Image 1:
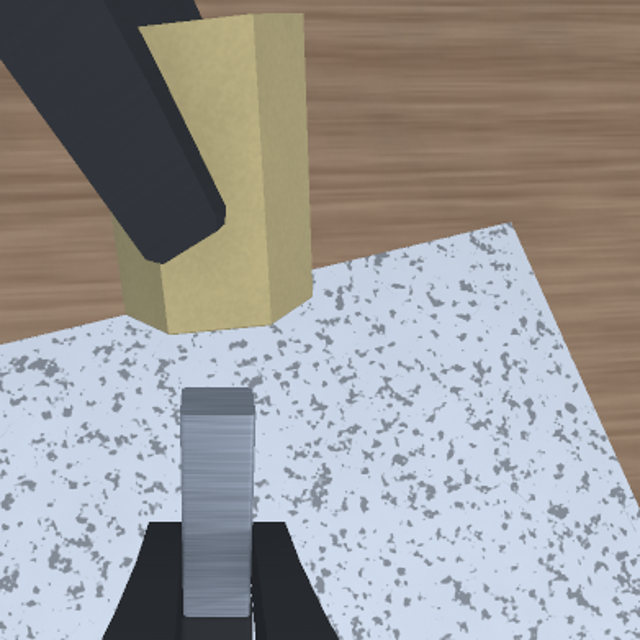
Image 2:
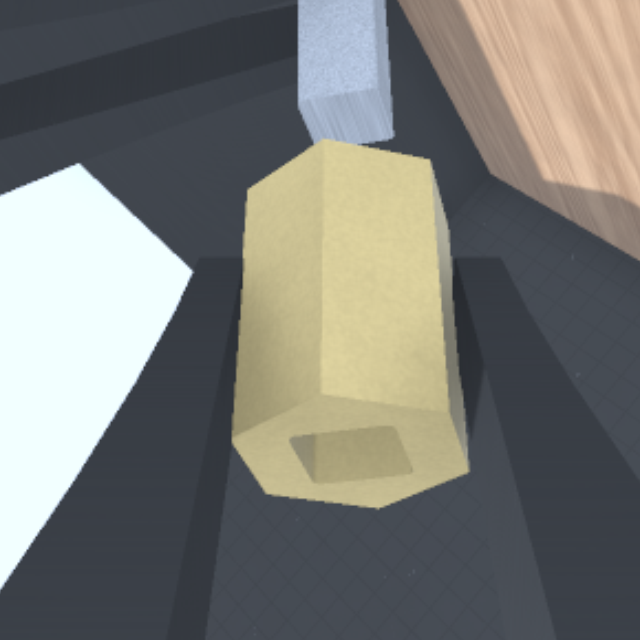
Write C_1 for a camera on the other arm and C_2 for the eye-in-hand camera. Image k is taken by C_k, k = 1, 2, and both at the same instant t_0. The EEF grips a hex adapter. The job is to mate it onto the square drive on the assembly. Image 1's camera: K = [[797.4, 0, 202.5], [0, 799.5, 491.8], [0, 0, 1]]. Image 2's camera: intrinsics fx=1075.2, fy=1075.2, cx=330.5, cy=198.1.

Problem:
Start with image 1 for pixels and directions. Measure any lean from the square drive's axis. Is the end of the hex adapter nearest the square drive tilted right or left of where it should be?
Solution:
right
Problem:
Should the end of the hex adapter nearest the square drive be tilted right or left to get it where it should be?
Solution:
left
